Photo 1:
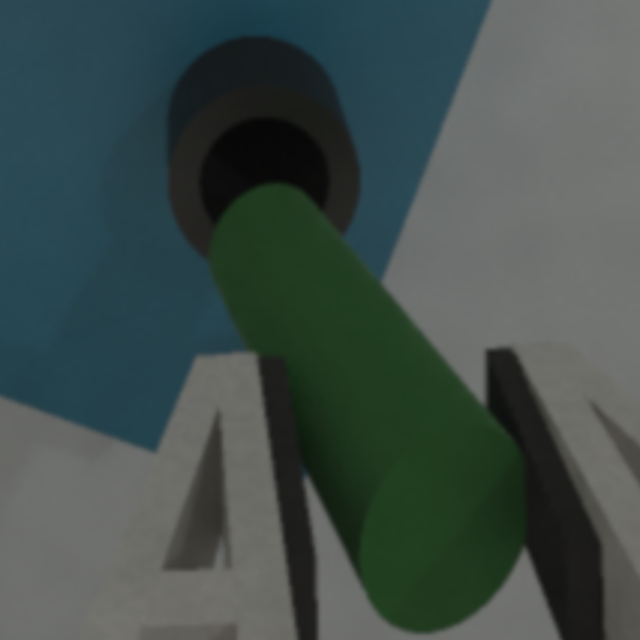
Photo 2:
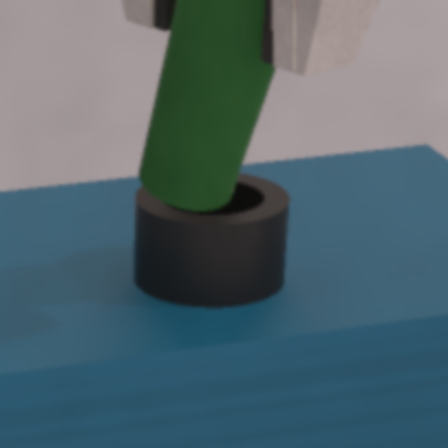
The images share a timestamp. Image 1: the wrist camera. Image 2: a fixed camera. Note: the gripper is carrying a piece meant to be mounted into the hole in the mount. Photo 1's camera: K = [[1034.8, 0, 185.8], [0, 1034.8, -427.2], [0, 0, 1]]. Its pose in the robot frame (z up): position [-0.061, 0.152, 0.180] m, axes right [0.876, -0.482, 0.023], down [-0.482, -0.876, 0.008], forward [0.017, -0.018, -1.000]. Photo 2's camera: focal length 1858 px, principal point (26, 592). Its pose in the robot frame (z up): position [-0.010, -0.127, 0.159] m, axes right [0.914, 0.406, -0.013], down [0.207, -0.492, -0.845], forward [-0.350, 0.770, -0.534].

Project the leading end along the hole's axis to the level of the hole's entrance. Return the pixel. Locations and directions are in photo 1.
(263, 227)
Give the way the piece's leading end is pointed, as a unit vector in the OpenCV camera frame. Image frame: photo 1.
[-0.32, 0.01, 0.95]
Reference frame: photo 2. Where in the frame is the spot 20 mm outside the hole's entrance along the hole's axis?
(218, 41)
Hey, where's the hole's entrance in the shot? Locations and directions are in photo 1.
(264, 182)
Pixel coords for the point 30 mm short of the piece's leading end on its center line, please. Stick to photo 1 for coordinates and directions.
(431, 500)
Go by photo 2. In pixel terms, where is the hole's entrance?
(212, 196)
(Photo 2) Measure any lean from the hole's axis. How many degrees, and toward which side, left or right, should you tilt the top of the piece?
12 degrees, left
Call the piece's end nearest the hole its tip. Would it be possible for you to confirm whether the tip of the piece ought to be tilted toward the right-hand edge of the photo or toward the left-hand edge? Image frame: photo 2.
It ought to be tilted toward the right-hand edge.
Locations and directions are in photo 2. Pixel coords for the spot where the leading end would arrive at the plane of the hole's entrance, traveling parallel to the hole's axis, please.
(184, 204)
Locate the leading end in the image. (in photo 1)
(266, 246)
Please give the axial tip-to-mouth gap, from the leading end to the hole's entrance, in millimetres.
3.0 mm
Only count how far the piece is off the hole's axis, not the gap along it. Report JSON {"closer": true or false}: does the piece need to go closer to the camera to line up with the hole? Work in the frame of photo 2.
{"closer": false}
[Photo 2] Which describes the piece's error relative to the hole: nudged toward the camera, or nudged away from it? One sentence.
It's nudged toward the camera.
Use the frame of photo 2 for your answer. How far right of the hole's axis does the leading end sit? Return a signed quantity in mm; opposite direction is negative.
-3.5
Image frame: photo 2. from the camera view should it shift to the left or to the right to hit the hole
to the right
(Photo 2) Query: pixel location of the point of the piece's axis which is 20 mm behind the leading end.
(225, 41)
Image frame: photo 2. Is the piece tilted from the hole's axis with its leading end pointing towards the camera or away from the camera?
away
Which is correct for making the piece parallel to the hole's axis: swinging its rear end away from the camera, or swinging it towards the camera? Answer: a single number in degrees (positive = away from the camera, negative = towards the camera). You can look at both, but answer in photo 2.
13
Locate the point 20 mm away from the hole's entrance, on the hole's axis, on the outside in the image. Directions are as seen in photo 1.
(288, 325)
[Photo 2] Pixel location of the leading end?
(185, 182)
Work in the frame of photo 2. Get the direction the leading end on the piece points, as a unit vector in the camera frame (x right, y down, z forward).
[-0.18, 0.68, 0.71]
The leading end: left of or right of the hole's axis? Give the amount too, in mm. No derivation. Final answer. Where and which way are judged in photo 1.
left, 0.8 mm
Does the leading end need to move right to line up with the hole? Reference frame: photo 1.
yes
